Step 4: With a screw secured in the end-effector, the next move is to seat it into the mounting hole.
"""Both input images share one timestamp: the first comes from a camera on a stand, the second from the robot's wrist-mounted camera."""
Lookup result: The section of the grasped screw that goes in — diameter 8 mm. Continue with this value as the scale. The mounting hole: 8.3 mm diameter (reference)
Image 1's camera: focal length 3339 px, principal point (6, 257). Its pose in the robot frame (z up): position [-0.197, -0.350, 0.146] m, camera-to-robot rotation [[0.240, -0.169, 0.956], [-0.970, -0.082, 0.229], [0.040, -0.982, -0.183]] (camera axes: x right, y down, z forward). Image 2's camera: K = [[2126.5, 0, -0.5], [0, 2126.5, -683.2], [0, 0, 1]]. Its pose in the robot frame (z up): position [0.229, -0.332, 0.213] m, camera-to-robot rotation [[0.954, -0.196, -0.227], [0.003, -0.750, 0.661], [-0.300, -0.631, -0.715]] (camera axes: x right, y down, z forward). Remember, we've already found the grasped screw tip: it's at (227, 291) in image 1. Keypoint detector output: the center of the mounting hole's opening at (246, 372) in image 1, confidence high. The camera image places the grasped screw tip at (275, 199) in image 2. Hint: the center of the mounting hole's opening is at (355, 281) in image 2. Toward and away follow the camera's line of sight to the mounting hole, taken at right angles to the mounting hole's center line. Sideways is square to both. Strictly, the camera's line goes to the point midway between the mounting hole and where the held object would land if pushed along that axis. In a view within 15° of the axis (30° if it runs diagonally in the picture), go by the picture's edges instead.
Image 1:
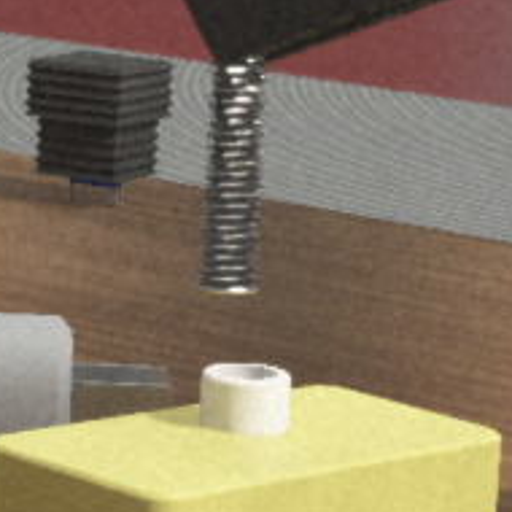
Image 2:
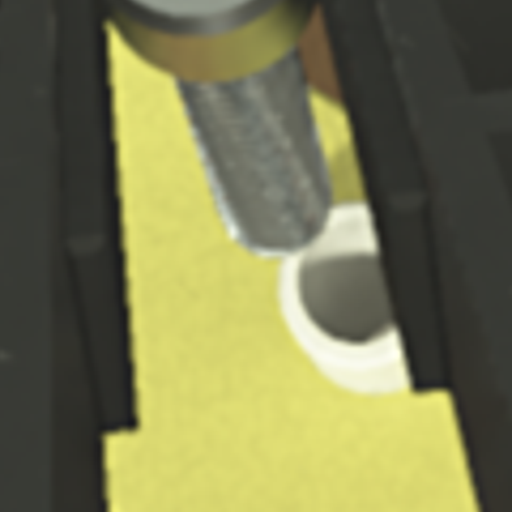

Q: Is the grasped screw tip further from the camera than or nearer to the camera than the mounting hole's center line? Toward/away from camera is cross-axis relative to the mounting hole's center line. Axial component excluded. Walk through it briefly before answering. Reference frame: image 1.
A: Image 1: bottom at (227, 291), mounting hole at (246, 372)
Image 2: bottom at (275, 199), mounting hole at (355, 281)
Let g be the gap along the axis, d the offset away from image 1's camera, and s the offset to the right in image 1
s ≈ -2.9 mm
In image 1 it looks 9.9 mm out along the axis: 0.98 g + 0.21 d = 9.9
In image 2 it looks -1.9 mm across the axis (right is positive): 0.96 d - 0.29 s = -1.9
Solving: g = 10.7 mm, d = -2.9 mm
Final answer: nearer

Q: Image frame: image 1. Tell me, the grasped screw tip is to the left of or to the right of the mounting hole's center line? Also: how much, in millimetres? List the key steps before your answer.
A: Bottom at (227, 291), mounting hole at (246, 372)
Gap along the axis ≈ 10.7 mm
Pushed straight in, it lands at (222, 375)
Its miss has a component of 23.4 px to the left
Scale that way ≈ 8.07 px/mm
Offset = 23.4 / 8.07 = 2.9 mm
Final answer: 2.9 mm left
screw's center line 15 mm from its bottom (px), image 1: (233, 169)
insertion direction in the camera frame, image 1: [-0.04, 0.98, 0.18]
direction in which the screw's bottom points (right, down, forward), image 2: [0.20, 0.66, 0.72]
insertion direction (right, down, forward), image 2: [0.30, 0.63, 0.72]
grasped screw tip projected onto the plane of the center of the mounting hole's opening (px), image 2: (306, 250)
